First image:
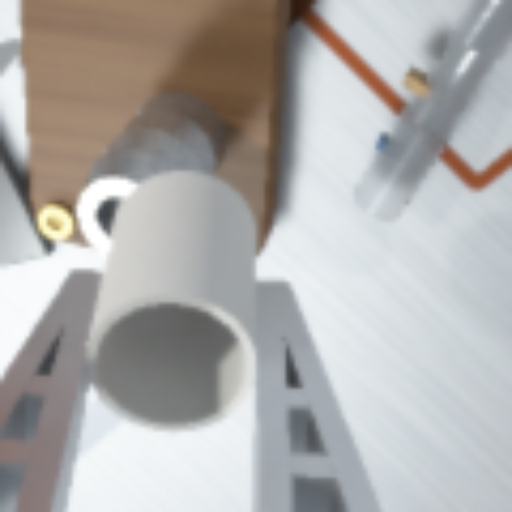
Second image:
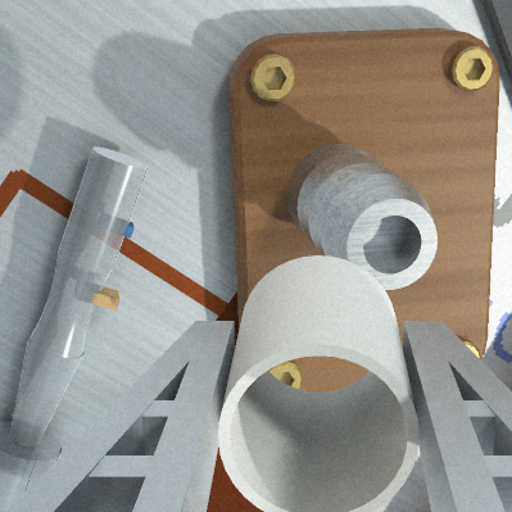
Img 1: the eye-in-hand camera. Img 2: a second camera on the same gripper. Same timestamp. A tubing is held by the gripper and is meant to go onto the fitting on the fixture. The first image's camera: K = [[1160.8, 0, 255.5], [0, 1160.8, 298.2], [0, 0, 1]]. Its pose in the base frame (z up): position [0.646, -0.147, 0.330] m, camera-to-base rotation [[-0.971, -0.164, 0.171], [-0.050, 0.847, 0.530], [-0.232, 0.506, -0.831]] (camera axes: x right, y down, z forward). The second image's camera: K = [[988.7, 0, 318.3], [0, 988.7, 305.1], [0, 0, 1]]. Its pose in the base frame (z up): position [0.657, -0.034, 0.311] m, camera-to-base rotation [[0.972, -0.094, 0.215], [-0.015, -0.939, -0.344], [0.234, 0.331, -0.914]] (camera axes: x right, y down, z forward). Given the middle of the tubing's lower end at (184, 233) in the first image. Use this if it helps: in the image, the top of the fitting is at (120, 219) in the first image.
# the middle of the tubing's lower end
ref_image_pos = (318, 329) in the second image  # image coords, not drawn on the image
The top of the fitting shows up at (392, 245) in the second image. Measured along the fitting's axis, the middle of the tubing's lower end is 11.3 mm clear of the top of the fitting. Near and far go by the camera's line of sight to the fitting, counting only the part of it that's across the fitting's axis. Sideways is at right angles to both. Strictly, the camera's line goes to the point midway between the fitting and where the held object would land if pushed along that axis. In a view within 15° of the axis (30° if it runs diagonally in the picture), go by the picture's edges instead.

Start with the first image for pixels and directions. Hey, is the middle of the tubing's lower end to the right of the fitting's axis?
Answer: Yes
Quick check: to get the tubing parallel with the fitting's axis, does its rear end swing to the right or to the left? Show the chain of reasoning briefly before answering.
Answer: Leading end at (184, 233)
20 mm back along its center line: (175, 323)
If it were straight, that would be at (134, 316)
The difference has a component of 38.3 px to the right
At about 8.98 px/mm, that's 38.3 / 8.98 = 4.3 mm
Its rear end leans asin(4.3 / 20) = 12° that way, so its leading end points to the left
So: Left
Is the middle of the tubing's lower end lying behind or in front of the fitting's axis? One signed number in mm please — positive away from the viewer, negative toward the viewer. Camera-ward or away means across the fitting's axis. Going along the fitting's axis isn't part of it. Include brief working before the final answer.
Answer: The first image: leading end at (184, 233), fitting at (120, 219)
The second image: leading end at (318, 329), fitting at (392, 245)
Let g be the gap along the axis, d the offset away from the first image's camera, and s the offset to the right in the first image
s ≈ 8.0 mm
In the first image it looks -3.3 mm out along the axis: 0.56 g + 0.83 d - 0.04 s = -3.3
In the second image it looks 13.0 mm across the axis (down is positive): -0.97 d + 0.26 s = 13.0
Solving: g = 11.4 mm, d = -11.3 mm
So: -11.3
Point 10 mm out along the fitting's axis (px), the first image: (95, 253)
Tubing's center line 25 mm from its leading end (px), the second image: (318, 423)
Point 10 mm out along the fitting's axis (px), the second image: (418, 268)
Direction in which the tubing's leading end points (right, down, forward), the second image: [0.00, -0.33, 0.95]
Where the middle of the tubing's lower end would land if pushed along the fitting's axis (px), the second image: (297, 297)
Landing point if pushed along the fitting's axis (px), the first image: (208, 194)
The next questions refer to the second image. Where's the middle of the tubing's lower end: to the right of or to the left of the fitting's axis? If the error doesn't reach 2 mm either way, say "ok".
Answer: Left
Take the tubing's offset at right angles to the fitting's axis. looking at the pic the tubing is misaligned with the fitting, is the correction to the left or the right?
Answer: to the right
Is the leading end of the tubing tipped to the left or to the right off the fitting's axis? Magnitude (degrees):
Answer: Right, 14°
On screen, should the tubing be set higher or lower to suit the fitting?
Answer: higher
